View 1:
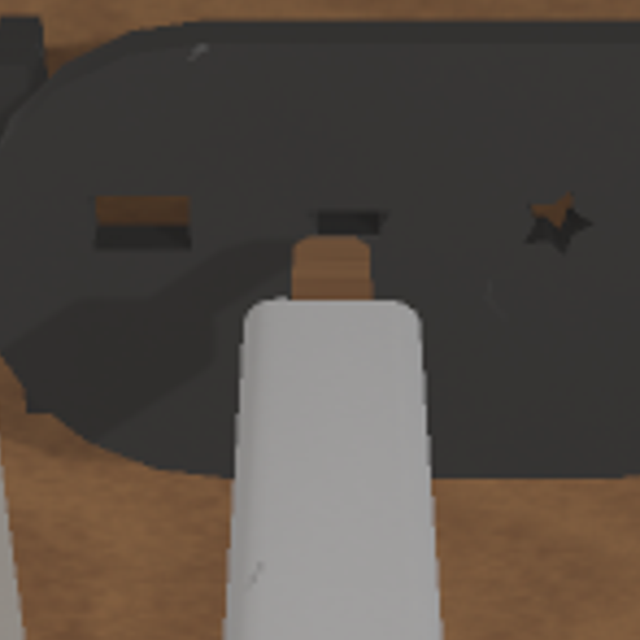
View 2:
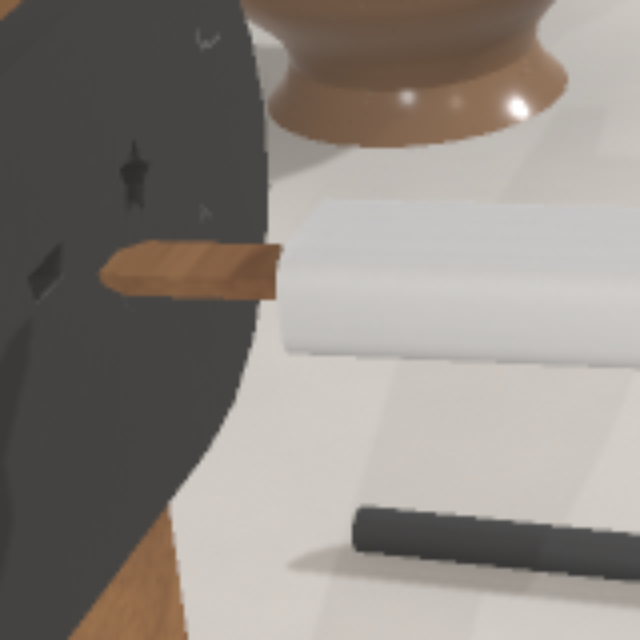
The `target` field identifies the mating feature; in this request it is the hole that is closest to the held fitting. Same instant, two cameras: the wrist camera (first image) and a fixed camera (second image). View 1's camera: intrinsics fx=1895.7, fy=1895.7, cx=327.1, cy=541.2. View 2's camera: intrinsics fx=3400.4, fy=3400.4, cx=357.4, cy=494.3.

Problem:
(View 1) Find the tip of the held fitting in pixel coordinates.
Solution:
(331, 243)
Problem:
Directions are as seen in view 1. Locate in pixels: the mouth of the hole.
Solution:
(348, 223)
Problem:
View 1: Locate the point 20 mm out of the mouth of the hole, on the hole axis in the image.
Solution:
(350, 378)
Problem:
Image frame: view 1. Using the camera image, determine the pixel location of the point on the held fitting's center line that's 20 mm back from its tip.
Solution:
(332, 407)
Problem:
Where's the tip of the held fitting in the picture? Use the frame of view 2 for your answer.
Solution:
(109, 268)
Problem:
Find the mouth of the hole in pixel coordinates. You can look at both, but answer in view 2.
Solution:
(48, 273)
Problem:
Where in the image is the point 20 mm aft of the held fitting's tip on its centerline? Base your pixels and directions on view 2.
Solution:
(424, 279)
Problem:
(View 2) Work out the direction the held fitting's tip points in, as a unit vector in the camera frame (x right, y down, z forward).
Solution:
[-0.95, -0.05, 0.31]
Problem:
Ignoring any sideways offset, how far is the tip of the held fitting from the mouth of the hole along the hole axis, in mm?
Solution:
4.7 mm
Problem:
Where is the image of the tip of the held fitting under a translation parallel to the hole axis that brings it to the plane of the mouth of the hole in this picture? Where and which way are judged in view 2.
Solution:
(38, 266)
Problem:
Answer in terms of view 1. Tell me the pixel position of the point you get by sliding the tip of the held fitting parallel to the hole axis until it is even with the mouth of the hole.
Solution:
(331, 211)
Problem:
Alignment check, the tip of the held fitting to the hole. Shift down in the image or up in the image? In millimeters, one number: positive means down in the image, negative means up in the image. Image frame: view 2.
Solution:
0.4
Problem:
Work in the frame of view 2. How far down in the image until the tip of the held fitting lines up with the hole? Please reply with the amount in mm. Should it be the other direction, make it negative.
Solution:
0.4
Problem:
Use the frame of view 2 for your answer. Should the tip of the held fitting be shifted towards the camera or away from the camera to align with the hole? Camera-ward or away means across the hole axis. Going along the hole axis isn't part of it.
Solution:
away
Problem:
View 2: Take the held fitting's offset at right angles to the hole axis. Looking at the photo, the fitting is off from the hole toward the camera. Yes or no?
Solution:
Yes
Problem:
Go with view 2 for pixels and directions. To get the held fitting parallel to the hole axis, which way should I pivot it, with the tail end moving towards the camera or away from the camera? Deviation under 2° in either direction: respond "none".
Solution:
none
